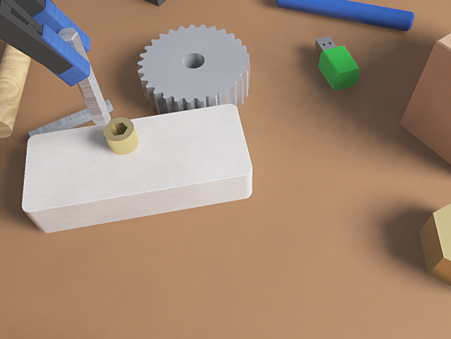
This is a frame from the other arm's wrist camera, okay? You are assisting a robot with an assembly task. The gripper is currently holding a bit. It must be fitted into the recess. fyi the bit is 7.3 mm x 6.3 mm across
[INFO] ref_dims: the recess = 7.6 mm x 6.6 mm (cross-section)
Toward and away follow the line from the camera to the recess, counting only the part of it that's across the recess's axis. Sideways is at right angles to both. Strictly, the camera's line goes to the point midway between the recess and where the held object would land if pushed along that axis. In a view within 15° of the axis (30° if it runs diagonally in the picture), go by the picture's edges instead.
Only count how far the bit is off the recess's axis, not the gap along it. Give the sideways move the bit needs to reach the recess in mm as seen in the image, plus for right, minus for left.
+5 mm
